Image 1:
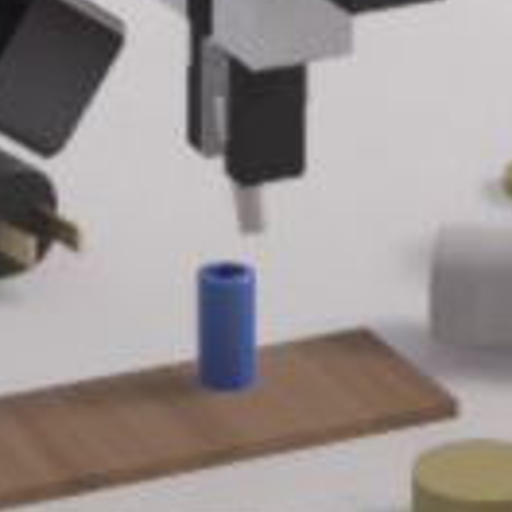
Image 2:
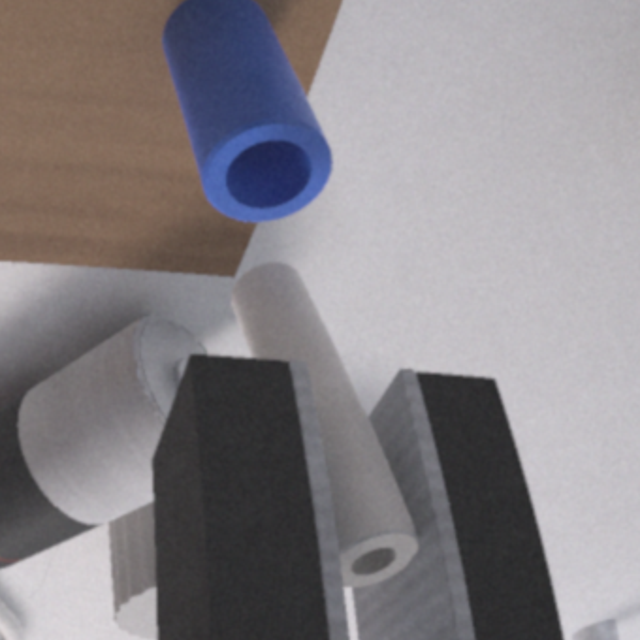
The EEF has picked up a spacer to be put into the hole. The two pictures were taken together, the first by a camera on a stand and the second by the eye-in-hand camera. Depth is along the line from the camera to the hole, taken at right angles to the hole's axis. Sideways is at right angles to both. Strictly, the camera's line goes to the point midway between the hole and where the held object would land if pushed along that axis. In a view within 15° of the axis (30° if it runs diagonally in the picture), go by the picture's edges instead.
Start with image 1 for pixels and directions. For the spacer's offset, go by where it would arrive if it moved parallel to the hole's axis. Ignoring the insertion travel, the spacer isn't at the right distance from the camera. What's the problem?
It's too far from the camera.
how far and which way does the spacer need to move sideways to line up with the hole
6 mm left
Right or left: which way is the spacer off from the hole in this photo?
It's off to the right.
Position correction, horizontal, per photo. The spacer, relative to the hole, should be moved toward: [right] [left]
Left
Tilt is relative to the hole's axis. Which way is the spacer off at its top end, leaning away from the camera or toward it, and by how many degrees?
Toward the camera, 3°
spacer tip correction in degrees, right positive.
-10
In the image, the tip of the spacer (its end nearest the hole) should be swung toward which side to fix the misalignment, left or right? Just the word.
left
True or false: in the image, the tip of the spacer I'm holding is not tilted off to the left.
True
